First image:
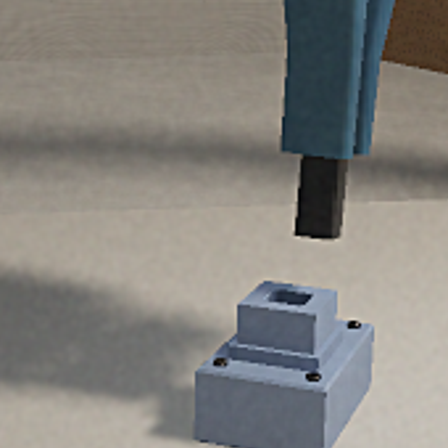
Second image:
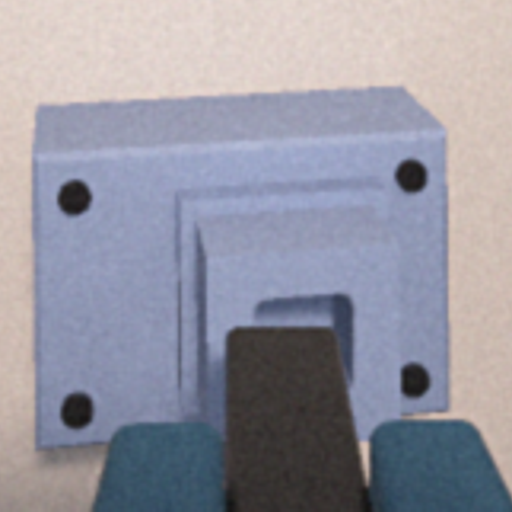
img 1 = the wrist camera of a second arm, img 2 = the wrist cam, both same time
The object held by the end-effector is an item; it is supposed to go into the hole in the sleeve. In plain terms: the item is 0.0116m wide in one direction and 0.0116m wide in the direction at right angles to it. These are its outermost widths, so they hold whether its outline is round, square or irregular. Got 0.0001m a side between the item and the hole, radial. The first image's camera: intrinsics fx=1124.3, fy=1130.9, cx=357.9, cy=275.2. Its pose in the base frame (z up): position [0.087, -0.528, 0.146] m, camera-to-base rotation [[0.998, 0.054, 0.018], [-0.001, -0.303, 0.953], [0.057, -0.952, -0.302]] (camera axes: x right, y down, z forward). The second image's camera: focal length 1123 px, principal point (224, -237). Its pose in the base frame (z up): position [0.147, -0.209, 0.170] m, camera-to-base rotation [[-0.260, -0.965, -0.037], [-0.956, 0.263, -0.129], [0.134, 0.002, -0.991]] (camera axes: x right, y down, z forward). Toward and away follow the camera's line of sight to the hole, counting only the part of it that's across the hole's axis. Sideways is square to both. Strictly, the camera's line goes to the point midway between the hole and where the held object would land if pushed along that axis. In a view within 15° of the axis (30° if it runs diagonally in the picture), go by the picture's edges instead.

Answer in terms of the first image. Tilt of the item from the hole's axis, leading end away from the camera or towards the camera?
Towards
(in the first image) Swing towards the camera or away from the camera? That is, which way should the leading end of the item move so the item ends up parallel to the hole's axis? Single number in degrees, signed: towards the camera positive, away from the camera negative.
-7
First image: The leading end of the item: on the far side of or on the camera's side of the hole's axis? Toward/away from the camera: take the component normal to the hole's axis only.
Far side
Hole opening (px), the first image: (289, 296)
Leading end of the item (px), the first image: (317, 235)
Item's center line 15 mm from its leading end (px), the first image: (322, 184)
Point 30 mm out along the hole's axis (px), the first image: (293, 196)
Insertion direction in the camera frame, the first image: [-0.06, 0.95, 0.30]
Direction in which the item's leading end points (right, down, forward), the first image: [-0.10, 0.98, 0.18]
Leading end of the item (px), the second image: (281, 383)
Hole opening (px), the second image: (304, 349)
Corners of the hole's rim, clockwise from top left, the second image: (254, 302), (352, 295), (354, 394), (256, 403)
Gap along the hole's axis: 17.7 mm
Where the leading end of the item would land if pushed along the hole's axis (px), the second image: (254, 301)
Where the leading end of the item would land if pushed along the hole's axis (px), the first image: (315, 293)
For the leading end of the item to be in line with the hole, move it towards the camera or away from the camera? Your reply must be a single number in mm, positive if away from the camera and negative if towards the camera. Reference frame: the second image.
7.8
